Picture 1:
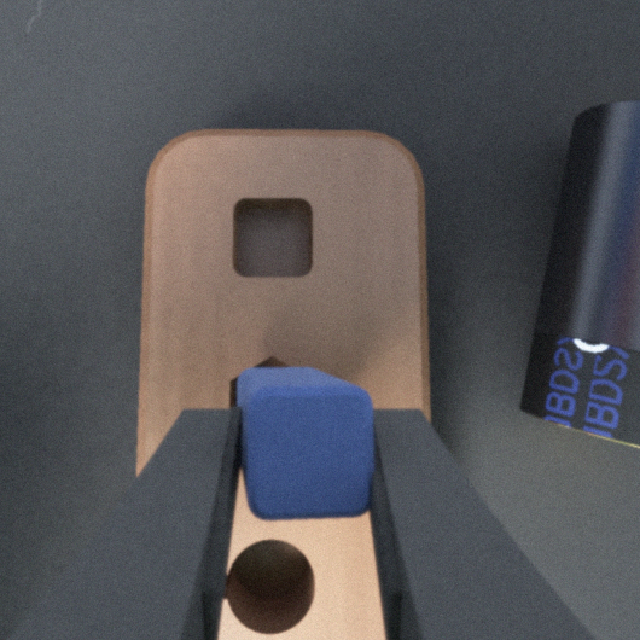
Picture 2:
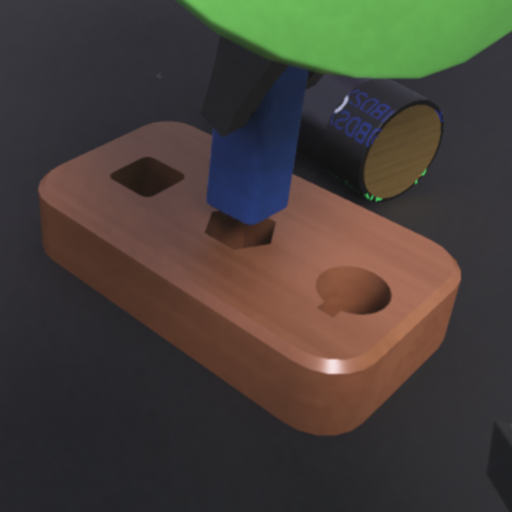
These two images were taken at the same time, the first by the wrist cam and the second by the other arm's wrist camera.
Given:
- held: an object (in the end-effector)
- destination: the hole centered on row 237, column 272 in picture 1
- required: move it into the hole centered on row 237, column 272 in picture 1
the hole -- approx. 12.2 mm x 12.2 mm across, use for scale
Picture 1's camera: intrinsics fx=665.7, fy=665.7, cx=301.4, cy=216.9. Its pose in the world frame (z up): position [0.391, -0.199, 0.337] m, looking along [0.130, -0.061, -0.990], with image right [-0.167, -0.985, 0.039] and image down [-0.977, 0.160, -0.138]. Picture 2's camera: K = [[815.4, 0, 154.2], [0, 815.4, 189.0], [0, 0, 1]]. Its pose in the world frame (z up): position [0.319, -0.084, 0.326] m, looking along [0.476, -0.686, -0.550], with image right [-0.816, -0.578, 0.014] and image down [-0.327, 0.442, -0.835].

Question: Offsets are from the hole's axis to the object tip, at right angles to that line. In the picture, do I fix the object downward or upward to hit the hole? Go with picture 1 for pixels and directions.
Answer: Fix it upward in the picture.
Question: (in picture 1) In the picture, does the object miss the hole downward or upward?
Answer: It misses downward in the picture.
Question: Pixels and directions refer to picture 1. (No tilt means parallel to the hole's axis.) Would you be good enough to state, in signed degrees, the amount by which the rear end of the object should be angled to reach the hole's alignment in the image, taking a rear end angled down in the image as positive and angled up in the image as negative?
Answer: +2°
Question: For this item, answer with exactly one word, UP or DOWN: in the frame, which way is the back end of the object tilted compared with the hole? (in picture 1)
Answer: UP
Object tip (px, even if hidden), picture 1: (279, 410)
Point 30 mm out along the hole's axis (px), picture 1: (271, 207)
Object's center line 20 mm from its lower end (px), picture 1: (295, 431)
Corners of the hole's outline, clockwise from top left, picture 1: (233, 197), (312, 198), (312, 277), (232, 276)
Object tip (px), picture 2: (246, 206)
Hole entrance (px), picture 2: (147, 176)
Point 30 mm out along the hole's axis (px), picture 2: (148, 41)
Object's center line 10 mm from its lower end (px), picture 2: (252, 158)
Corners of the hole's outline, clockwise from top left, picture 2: (105, 175), (147, 154), (189, 176), (147, 199)
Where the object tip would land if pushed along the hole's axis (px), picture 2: (244, 225)
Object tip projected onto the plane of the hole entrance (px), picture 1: (279, 406)
